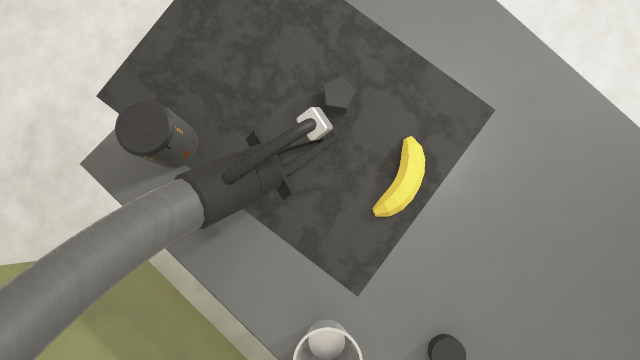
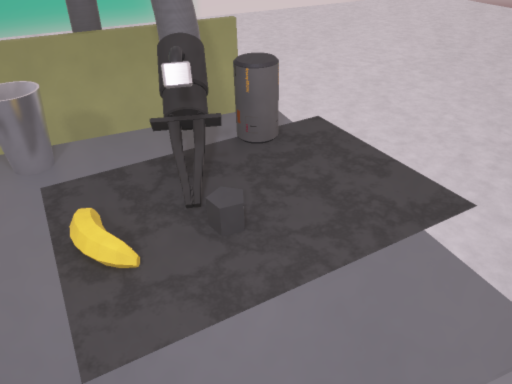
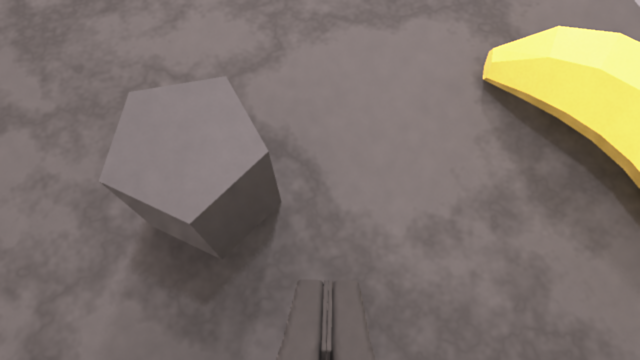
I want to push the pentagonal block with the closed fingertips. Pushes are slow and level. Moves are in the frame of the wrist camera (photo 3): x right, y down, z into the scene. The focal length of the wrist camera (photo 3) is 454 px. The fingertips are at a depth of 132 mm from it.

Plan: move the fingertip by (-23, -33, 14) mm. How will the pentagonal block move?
It slides, and turns counterclockwise by about 25° (seen from above).
